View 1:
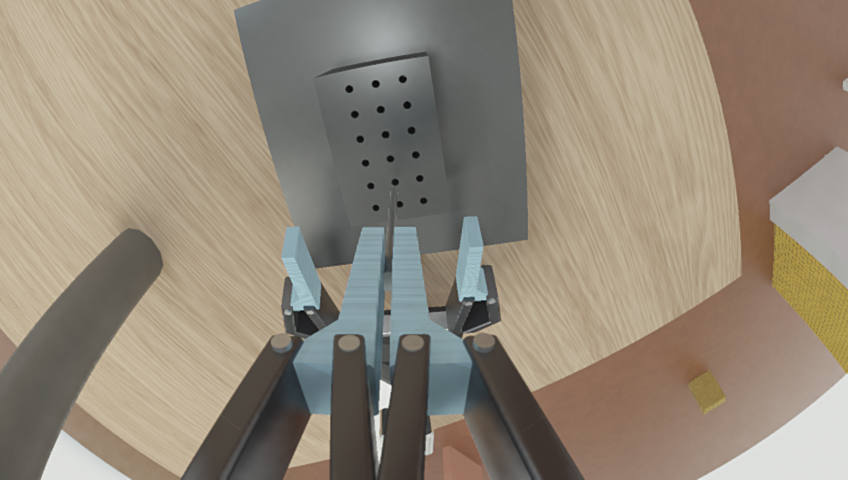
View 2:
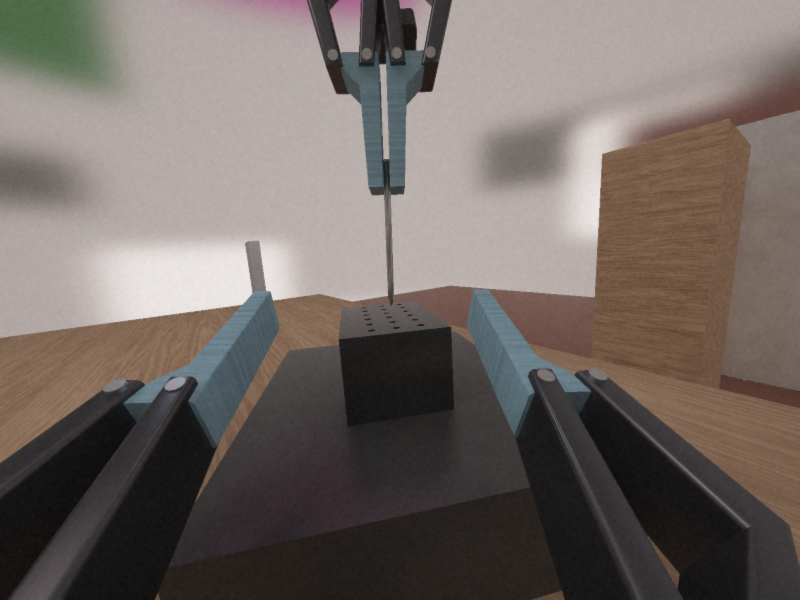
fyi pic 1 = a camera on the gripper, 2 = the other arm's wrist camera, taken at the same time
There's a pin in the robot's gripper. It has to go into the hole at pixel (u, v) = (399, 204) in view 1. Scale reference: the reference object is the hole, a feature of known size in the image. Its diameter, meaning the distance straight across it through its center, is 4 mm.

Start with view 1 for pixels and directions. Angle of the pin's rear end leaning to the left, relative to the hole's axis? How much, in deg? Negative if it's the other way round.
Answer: -1.8
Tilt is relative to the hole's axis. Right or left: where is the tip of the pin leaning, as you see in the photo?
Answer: left
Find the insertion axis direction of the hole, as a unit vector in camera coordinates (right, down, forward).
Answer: [-0.01, -0.52, 0.86]
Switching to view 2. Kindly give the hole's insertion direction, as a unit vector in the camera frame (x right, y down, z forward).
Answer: [0.06, 0.98, 0.16]
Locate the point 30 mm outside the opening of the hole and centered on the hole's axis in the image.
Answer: [392, 268]
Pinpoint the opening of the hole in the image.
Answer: [396, 327]
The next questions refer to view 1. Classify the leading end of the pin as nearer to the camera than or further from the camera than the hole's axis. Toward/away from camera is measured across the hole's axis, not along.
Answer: Nearer
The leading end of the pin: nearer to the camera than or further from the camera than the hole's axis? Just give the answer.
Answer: Nearer
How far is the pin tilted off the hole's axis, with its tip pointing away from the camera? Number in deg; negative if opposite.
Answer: 0.4
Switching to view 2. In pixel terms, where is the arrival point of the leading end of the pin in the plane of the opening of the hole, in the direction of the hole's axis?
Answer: [392, 321]
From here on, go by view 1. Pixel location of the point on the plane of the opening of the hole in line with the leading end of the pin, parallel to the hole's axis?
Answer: [394, 181]
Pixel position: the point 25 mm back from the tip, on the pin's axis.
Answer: [392, 211]
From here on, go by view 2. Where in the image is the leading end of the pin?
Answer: [391, 306]
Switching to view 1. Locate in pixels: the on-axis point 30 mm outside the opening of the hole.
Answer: [396, 233]
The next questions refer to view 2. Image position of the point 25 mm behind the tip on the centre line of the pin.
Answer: [389, 260]
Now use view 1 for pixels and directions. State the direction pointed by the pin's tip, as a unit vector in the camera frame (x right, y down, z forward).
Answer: [-0.05, -0.52, 0.86]
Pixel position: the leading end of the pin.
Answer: [393, 188]
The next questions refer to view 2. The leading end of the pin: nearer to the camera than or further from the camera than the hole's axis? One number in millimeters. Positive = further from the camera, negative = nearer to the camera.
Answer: 13.0
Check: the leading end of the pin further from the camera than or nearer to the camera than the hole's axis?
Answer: Further
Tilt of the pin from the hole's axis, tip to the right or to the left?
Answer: Left
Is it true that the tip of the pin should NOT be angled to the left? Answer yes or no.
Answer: yes
